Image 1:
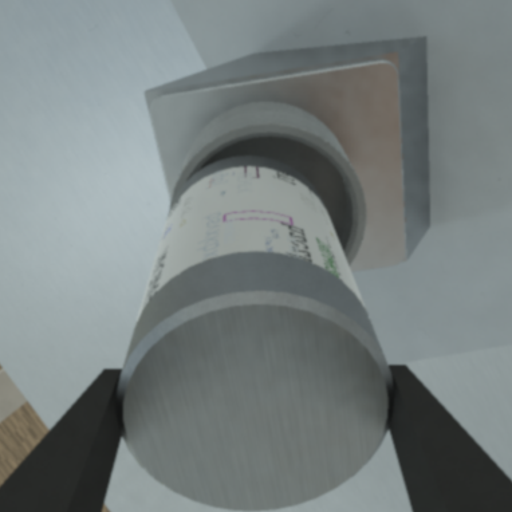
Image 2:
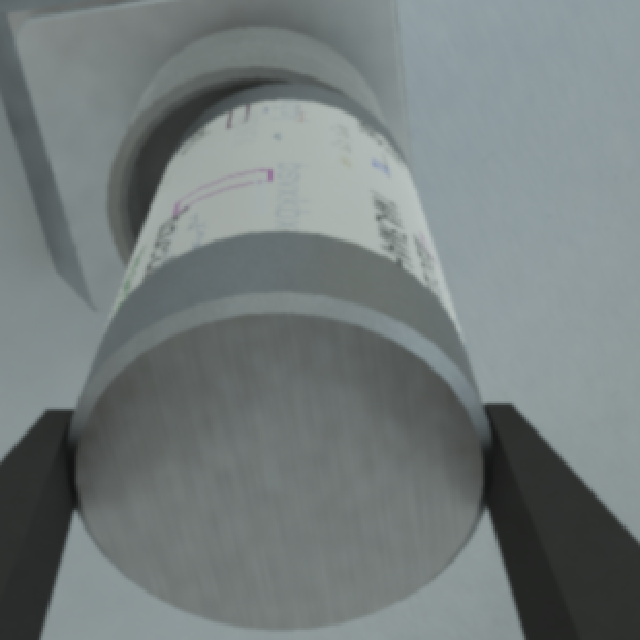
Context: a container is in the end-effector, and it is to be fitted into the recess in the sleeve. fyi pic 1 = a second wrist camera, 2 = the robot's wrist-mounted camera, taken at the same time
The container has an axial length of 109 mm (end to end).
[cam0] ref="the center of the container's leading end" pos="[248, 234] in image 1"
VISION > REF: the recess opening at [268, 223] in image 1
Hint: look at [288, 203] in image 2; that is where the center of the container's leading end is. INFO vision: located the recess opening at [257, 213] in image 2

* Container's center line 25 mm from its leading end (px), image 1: [249, 261]
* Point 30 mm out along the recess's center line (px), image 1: [270, 254]
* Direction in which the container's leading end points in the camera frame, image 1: [-0.05, -0.46, 0.89]
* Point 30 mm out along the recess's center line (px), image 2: [255, 265]
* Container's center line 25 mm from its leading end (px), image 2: [287, 245]
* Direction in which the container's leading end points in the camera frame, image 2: [0.00, -0.45, 0.89]
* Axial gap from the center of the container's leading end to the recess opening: 2.3 mm
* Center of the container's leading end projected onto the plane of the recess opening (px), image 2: [288, 200]
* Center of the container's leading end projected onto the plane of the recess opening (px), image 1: [248, 231]
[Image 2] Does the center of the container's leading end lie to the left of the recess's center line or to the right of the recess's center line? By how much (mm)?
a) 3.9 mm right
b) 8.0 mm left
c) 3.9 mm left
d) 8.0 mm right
d
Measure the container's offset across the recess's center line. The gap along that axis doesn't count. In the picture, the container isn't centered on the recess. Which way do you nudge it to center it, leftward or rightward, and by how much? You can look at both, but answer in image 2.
Leftward, 8.0 mm
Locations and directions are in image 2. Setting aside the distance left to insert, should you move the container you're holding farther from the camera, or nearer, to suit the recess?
Farther
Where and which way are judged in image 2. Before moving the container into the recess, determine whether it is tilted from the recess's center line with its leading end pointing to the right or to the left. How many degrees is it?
Right, 1 degree
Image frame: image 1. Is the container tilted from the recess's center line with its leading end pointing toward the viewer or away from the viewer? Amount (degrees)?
0 degrees
